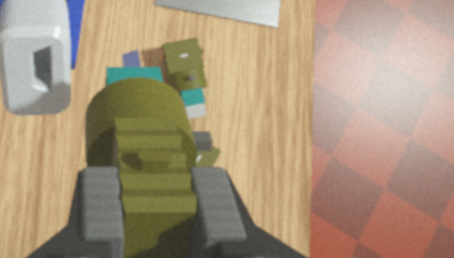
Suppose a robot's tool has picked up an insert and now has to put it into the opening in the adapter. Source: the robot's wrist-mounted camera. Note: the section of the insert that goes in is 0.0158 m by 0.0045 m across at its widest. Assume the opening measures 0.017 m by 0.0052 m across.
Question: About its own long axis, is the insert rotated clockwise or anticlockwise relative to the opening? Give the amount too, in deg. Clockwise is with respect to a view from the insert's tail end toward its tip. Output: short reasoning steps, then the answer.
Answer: Across its tip, its midline runs from (121, 69) to (135, 69)
Matched to the opening, that would run from (121, 69) to (135, 69)
So it's rolled about 0°
Answer: 0°
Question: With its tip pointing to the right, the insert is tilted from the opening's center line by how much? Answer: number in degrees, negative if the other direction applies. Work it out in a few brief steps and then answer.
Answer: Tip at (128, 69)
50 mm back along its center line: (149, 217)
If it were straight, that would be at (162, 219)
The difference has a component of 13.2 px to the left
At about 4.74 px/mm, that's 13.2 / 4.74 = 2.8 mm
Its tail end leans asin(2.8 / 50) = 3° that way, so its tip points to the right
Answer: 3
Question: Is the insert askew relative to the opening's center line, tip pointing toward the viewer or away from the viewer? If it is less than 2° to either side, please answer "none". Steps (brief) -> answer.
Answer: If it were straight, the insert would be seen about 40° from end-on
It's seen about 39° from end-on
Its tail end leans 40 - 39 = 1° toward the viewer, so its tip points away from the viewer
Answer: none
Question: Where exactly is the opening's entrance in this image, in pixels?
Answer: (42, 70)
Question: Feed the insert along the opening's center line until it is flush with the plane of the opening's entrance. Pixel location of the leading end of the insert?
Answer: (127, 64)
